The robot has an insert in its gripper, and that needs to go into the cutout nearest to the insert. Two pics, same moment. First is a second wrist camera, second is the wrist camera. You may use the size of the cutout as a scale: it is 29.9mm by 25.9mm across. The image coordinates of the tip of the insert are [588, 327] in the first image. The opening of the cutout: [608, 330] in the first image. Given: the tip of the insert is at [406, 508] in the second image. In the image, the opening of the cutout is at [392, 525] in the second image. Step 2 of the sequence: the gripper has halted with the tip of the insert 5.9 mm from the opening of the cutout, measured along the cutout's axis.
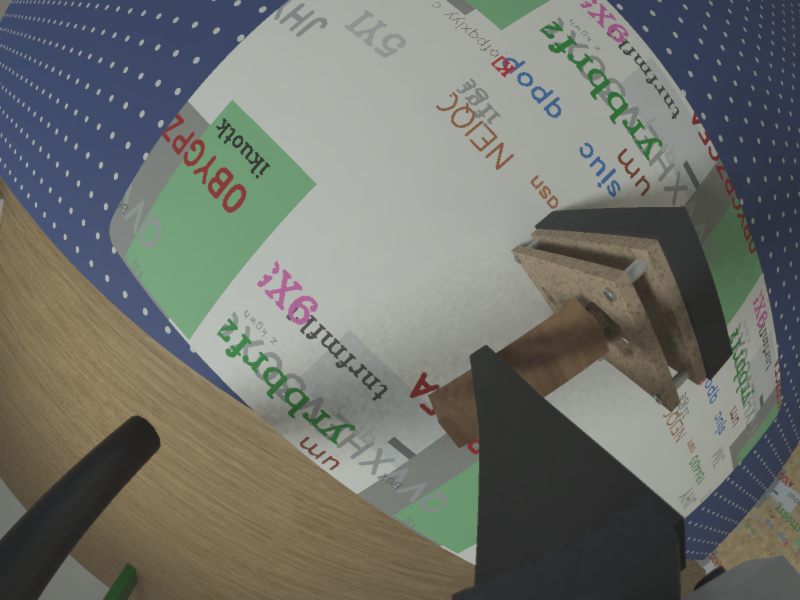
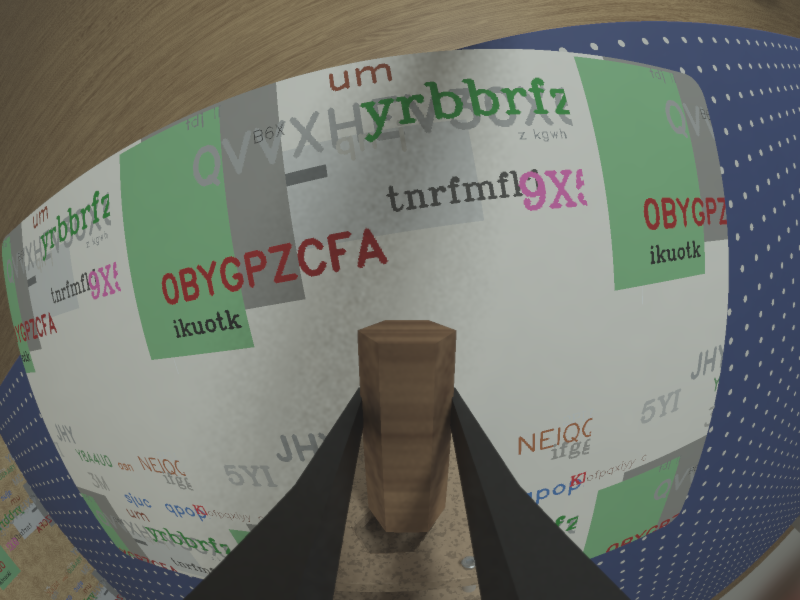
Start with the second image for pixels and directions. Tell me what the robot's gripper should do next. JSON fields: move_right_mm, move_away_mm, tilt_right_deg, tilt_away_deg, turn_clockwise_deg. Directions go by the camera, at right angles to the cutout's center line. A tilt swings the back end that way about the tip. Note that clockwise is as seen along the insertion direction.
{"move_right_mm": -6.3, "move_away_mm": -2.3, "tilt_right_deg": -6, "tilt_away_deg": 1, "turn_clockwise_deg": 0}
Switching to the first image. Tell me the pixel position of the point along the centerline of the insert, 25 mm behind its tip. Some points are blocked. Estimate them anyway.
[538, 362]
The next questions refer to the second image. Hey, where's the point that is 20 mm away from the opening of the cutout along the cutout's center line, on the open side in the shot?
[385, 487]
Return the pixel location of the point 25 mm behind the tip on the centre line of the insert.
[406, 456]
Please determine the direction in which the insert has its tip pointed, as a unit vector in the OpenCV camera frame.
[0.00, 0.98, 0.19]
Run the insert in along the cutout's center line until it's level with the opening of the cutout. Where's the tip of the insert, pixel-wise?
[408, 518]
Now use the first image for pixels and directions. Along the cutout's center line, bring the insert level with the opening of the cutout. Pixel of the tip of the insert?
[598, 317]
